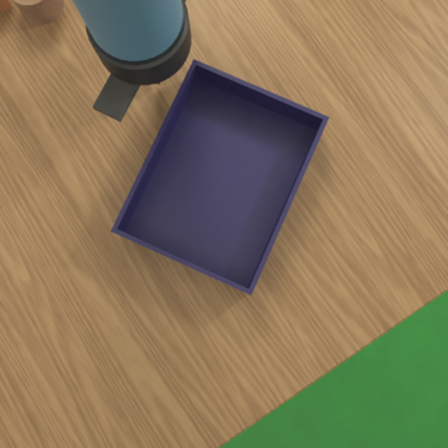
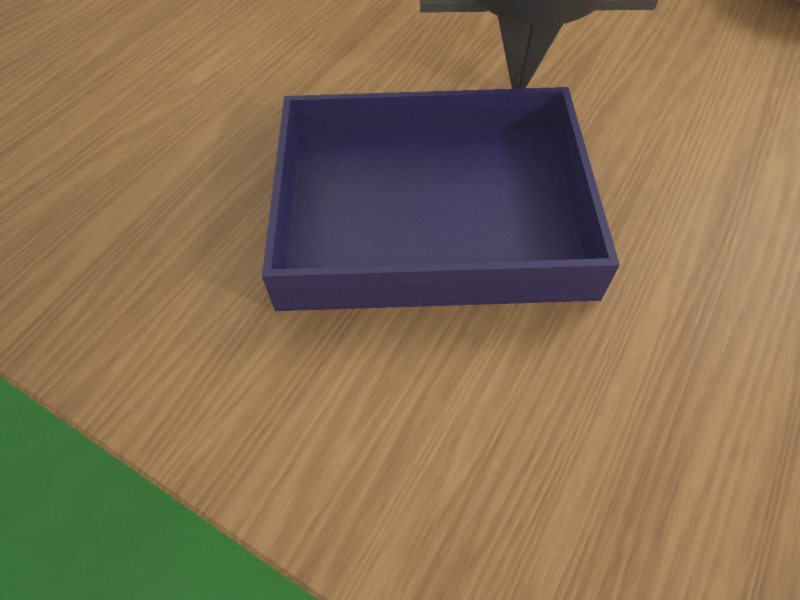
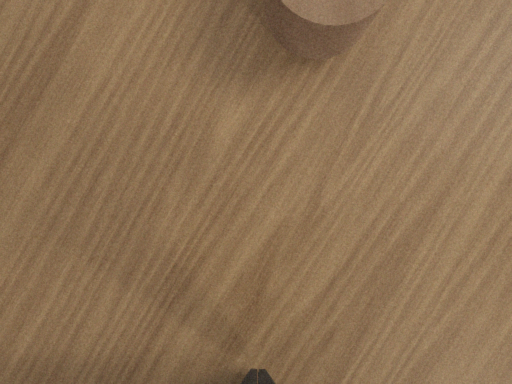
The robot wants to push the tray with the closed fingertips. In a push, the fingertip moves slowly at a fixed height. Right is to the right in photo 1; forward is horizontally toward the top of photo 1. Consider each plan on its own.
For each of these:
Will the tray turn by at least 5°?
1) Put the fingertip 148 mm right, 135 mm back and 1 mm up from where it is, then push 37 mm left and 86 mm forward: Yes
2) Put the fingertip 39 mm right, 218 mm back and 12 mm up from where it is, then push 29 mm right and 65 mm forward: Yes
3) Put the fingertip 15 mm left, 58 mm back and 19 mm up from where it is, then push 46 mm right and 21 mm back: No
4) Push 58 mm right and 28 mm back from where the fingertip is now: Yes
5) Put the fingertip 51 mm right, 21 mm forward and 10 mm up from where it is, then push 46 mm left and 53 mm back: Yes
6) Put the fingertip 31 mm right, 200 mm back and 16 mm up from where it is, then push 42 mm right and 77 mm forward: Yes
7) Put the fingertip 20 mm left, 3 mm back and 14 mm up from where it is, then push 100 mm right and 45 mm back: Yes
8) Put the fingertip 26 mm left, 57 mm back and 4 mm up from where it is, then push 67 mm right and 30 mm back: No
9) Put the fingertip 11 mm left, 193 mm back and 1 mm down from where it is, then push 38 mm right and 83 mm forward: Yes
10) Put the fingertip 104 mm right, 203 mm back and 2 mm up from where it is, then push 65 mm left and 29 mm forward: Yes
